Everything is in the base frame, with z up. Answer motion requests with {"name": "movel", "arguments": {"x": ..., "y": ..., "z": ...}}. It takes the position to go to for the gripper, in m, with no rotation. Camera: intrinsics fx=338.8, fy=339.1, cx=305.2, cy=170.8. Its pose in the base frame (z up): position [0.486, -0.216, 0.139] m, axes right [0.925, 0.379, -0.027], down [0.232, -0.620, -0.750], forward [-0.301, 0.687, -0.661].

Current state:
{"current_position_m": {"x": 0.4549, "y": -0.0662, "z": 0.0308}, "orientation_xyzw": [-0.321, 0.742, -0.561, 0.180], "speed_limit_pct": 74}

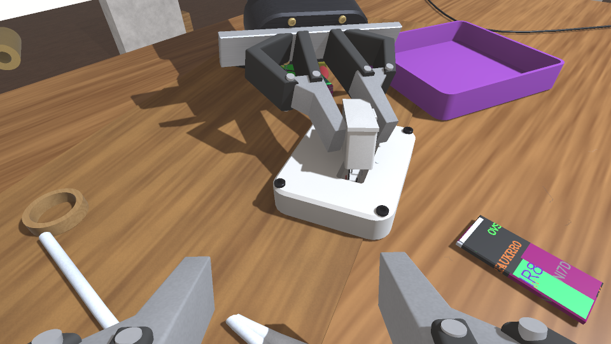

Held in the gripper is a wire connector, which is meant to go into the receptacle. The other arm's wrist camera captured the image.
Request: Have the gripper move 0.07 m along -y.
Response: {"name": "movel", "arguments": {"x": 0.4549, "y": -0.1362, "z": 0.0308}}

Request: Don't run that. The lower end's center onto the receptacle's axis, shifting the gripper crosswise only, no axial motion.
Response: {"name": "movel", "arguments": {"x": 0.4575, "y": -0.0663, "z": 0.0308}}
